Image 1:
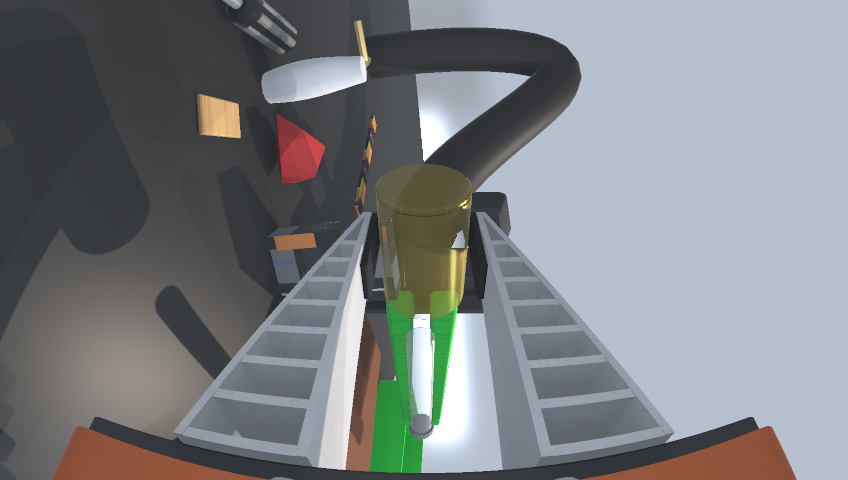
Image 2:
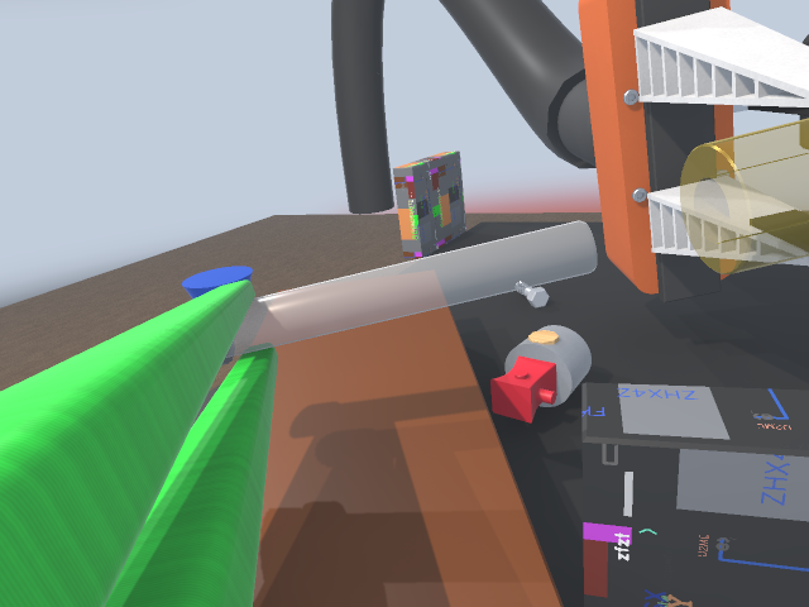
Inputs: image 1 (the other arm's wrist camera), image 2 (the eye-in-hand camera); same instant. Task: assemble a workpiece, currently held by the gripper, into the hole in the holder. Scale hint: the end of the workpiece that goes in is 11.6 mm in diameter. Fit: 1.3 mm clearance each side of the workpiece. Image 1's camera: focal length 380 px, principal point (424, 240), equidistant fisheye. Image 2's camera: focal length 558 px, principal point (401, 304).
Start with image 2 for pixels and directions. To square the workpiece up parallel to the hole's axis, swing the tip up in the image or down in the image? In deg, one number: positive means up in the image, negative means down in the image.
0
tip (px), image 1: (420, 336)
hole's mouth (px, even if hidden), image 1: (423, 290)
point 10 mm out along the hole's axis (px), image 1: (423, 309)
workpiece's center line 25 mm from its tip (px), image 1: (420, 370)
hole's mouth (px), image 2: (710, 210)
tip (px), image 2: (588, 245)
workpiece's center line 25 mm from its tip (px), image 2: (474, 272)
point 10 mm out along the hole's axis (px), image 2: (662, 222)
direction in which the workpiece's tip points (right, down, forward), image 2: [0.97, -0.23, -0.07]
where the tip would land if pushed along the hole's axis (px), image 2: (710, 217)
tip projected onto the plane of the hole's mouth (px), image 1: (419, 291)
